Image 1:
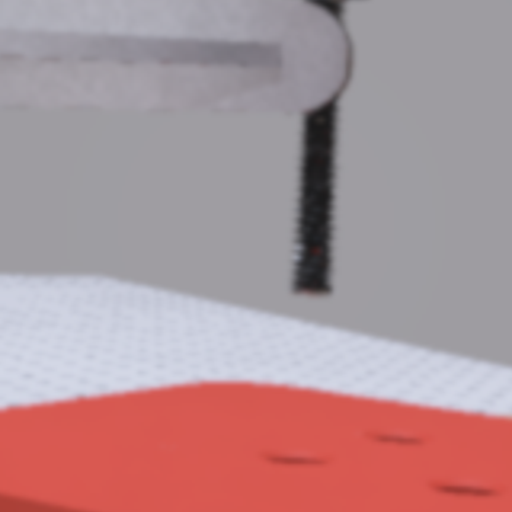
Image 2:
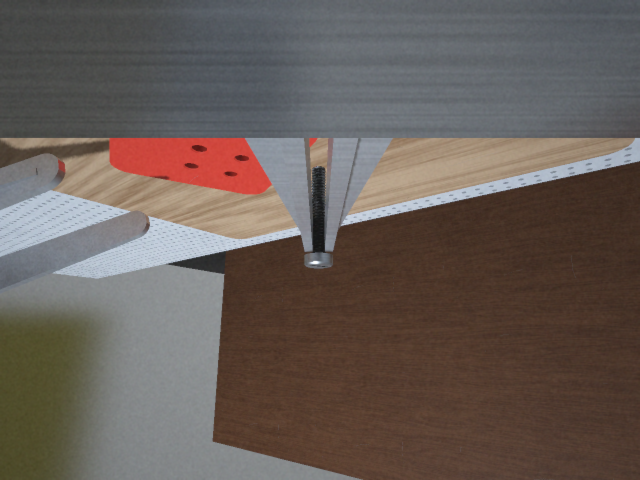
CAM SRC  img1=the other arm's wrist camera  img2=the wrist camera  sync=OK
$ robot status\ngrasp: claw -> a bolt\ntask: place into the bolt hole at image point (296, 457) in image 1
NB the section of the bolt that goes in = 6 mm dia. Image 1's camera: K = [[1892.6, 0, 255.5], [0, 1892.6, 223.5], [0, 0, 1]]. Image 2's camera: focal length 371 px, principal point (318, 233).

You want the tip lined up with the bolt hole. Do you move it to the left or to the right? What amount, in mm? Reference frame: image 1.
left, 0.7 mm
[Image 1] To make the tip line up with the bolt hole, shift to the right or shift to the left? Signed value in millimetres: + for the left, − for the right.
0.7
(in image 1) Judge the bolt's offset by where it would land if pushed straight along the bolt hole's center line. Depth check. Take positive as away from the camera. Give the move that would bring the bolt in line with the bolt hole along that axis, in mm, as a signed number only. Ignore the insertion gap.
-53.2
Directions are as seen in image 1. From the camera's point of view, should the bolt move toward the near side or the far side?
Toward the near side.
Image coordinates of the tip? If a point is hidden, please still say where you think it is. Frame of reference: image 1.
(311, 293)
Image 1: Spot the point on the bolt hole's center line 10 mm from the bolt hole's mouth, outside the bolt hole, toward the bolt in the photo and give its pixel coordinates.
(301, 357)
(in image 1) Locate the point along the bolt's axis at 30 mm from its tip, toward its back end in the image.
(323, 57)
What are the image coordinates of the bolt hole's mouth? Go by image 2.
(199, 149)
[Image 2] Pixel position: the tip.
(318, 168)
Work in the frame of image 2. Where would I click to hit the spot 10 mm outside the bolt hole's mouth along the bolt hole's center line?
(197, 170)
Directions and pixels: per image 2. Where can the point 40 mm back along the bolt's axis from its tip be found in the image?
(318, 261)
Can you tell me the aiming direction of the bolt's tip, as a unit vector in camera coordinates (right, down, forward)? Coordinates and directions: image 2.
[0.00, -0.96, 0.27]
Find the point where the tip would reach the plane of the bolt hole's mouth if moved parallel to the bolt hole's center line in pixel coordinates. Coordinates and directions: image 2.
(318, 144)
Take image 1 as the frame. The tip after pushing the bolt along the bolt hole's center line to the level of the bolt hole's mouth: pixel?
(306, 384)
